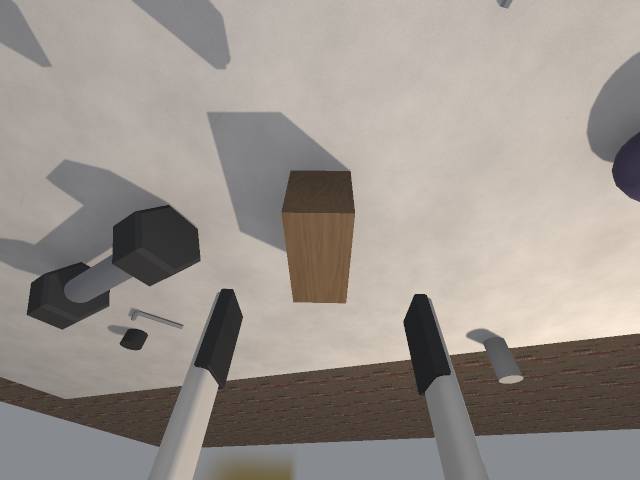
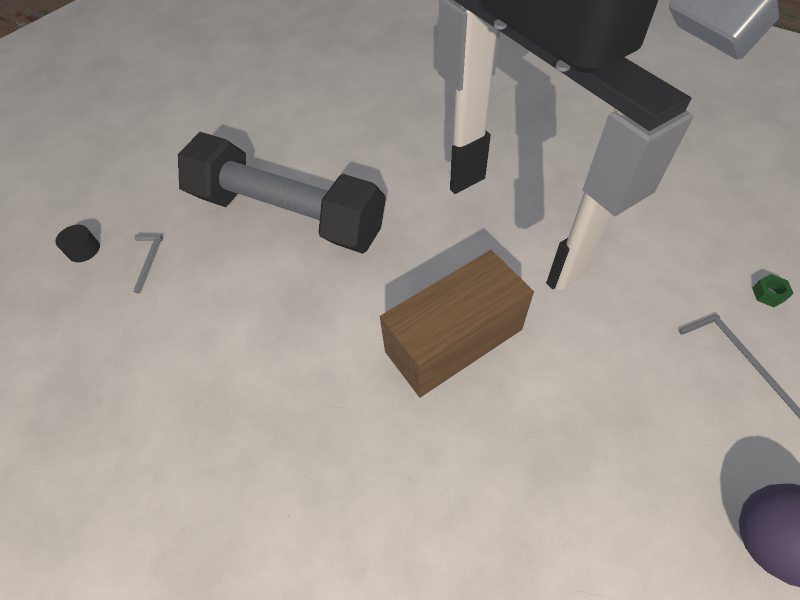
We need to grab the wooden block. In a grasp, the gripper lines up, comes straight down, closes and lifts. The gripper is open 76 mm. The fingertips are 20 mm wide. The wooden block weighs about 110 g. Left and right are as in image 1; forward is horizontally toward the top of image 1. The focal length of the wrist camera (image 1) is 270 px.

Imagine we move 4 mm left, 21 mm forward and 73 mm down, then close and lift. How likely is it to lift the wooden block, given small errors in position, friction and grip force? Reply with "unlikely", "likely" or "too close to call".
too close to call

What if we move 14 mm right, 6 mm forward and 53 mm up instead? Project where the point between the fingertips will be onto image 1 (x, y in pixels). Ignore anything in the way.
(366, 451)

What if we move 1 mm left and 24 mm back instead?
(321, 332)

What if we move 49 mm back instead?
(322, 354)

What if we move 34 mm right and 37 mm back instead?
(385, 346)
